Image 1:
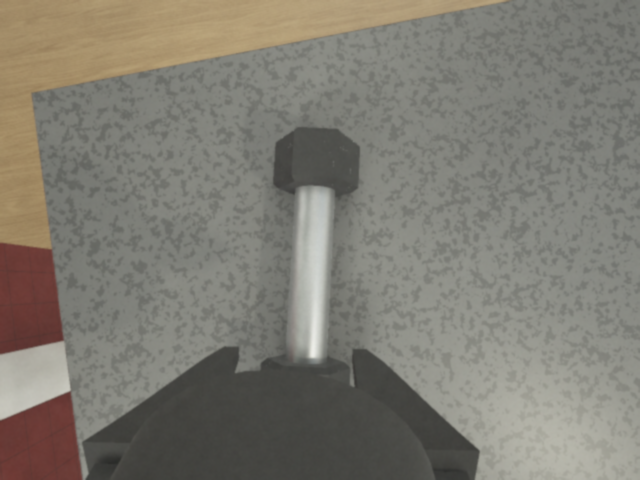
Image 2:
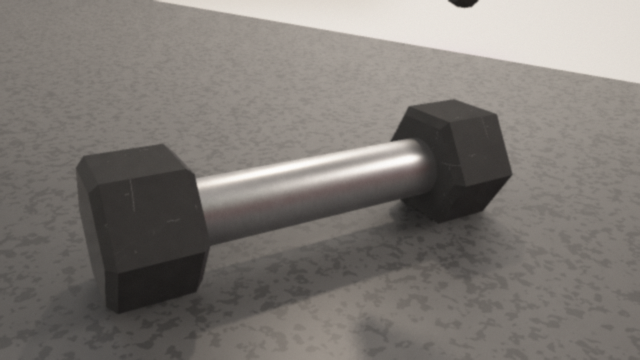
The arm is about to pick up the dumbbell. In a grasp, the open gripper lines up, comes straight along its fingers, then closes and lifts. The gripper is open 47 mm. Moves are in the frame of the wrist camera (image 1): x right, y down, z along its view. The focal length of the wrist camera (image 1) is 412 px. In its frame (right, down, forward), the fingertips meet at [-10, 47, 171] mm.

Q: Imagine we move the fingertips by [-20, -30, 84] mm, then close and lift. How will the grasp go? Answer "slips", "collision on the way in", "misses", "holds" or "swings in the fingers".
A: collision on the way in

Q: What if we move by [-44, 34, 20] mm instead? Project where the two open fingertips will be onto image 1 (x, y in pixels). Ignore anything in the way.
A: [152, 412] and [253, 414]

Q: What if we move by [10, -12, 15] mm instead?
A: [267, 316] and [371, 318]
